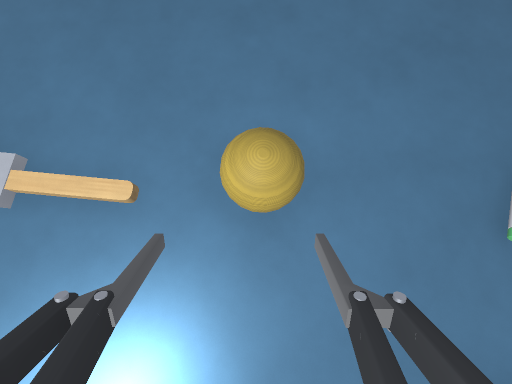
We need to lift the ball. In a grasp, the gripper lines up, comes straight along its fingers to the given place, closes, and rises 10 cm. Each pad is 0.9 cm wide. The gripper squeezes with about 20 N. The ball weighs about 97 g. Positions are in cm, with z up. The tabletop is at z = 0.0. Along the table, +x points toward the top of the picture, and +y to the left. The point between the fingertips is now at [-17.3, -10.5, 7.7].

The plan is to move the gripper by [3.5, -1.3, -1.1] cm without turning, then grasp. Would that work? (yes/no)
no

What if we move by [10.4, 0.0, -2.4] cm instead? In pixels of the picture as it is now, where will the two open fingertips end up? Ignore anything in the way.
[187, 107] and [300, 107]

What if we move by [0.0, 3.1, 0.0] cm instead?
[111, 240] and [261, 240]

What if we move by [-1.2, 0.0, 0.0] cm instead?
[162, 262] and [316, 262]

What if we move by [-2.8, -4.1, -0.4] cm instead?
[234, 291] and [388, 291]

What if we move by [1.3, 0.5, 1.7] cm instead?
[145, 214] and [310, 214]

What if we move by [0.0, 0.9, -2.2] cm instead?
[161, 242] and [293, 243]

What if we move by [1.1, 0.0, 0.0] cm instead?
[165, 222] and [313, 222]
